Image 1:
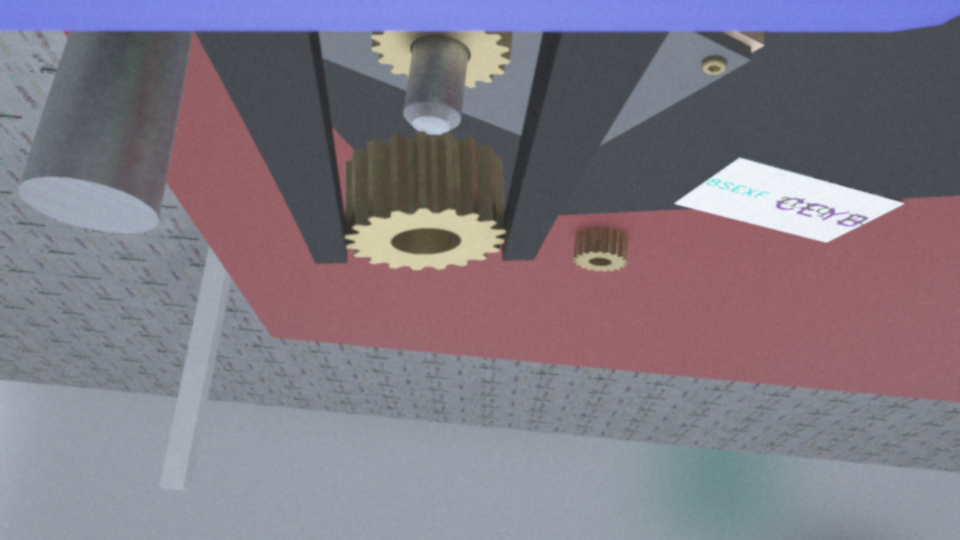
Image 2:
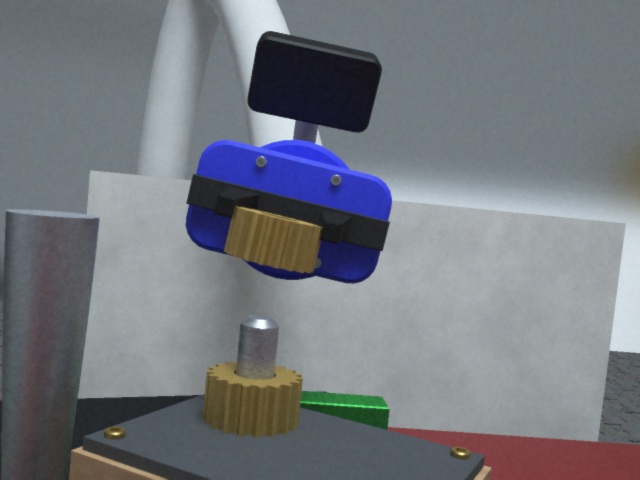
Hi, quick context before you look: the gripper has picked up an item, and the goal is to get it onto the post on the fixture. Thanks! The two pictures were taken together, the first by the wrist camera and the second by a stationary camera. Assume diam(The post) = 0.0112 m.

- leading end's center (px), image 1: x=424, y=168
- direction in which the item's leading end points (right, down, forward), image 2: [-0.24, 0.97, 0.06]
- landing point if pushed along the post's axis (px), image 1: x=433, y=93
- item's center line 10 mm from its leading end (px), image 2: x=276, y=229
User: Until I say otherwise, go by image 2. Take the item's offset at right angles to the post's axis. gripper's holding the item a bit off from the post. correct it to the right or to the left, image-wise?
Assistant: to the left
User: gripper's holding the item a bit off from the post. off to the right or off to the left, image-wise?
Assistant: to the right
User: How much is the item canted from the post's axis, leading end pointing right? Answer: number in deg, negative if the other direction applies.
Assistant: -8
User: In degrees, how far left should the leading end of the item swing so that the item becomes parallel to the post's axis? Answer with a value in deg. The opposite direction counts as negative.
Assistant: -8
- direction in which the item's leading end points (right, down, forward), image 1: [-0.04, -0.94, 0.35]
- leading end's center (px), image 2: x=268, y=261
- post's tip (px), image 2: x=260, y=317
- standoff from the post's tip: 15 mm
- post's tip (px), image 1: x=430, y=125
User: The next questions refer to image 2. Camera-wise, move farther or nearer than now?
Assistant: Nearer
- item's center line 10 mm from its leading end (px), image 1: x=425, y=220
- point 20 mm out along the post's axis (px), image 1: x=418, y=220
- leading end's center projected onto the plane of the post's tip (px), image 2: x=264, y=310
